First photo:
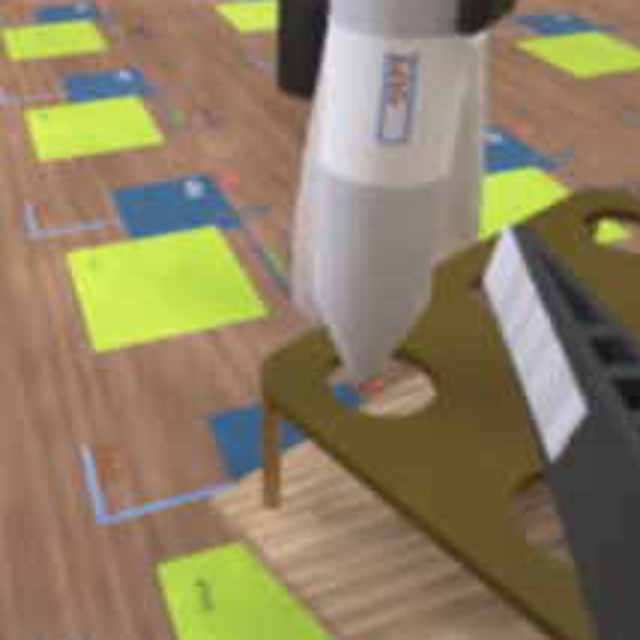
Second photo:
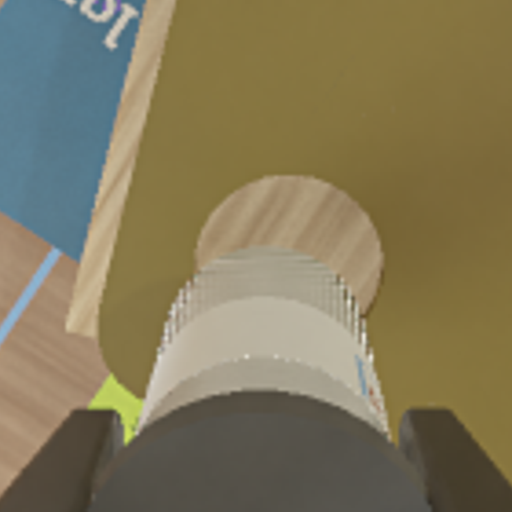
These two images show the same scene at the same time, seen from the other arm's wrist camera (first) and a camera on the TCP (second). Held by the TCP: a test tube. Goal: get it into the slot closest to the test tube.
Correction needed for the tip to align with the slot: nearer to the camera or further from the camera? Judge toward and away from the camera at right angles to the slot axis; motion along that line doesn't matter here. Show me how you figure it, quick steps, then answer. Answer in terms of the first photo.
The first photo: tip at (361,372), slot at (381,377)
The second photo: tip at (266,307), slot at (289,268)
Let g be the gap along the axis, d the offset away from the first photo's camera, and s the offset to the right in the first photo
s ≈ -4.8 mm
In the first photo it looks 0.7 mm out along the axis: 0.76 g + 0.65 d + 0.01 s = 0.7
In the second photo it looks 5.3 mm out along the axis: 0.22 g - 0.9 d - 0.38 s = 5.3
Solving: g = 3.5 mm, d = -3.0 mm
Answer: further
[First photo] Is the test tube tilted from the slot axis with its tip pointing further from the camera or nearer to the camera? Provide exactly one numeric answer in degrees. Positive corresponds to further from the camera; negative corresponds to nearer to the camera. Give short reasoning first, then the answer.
If it were straight, the test tube would be seen about 49° from end-on
It's seen about 51° from end-on
Its back end leans 51 - 49 = 2° further from the camera, so its tip points nearer to the camera
Answer: -2
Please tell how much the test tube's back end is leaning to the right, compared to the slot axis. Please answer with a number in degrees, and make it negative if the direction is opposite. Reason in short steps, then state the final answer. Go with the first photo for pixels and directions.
Tip at (361,372)
50 mm back along its center line: (383,175)
If it were straight, that would be at (379,179)
The difference has a component of 3.7 px to the right
At about 5.15 px/mm, that's 3.7 / 5.15 = 0.7 mm
Its back end leans asin(0.7 / 50) = 1° that way, so its tip points to the left
Answer: 1
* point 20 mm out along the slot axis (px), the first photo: (389,310)
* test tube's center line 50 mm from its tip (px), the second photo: (264,403)
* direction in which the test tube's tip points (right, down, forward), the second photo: [0.00, -0.32, 0.95]
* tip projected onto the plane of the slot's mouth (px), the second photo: (266,301)
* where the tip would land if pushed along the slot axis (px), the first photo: (360,383)
